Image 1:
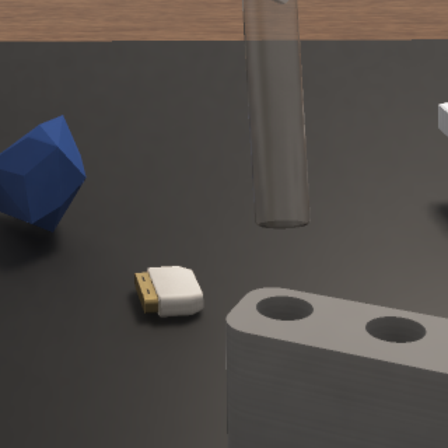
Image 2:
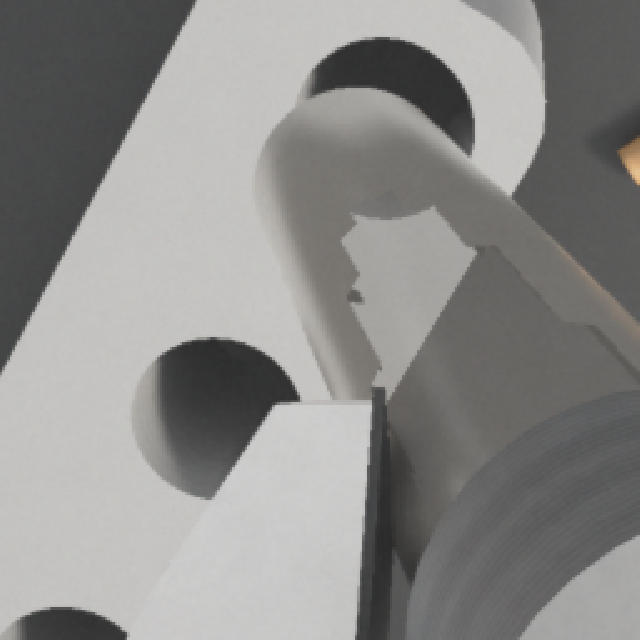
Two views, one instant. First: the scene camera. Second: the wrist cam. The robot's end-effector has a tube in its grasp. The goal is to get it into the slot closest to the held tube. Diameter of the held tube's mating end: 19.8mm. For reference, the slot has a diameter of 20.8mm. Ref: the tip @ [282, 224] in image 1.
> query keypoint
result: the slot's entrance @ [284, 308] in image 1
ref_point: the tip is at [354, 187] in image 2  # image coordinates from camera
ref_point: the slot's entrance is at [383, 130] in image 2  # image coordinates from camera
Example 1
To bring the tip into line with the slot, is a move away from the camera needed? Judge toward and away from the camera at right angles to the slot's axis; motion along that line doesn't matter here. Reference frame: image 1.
yes
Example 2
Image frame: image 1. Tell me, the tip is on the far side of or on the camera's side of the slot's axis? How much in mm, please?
1 mm to the camera's side
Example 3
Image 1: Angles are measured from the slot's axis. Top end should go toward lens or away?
toward
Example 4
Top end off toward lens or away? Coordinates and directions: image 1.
away
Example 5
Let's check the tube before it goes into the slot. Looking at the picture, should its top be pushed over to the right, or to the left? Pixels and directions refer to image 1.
Right
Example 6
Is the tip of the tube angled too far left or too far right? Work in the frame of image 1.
Too far right
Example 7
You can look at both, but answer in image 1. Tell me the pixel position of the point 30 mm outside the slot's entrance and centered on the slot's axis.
[284, 231]
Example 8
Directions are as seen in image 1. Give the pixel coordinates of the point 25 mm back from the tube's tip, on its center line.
[278, 155]
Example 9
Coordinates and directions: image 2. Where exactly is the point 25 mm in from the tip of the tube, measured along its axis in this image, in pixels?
[395, 247]
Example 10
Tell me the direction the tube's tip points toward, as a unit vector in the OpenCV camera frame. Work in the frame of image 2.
[-0.22, -0.33, 0.92]
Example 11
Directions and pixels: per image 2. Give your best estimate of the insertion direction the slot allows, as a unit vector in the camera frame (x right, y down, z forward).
[0.00, -0.35, 0.94]
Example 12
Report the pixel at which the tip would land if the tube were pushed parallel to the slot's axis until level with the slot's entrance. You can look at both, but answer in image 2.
[378, 123]
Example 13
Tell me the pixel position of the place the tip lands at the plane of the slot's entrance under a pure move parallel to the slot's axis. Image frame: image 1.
[282, 308]
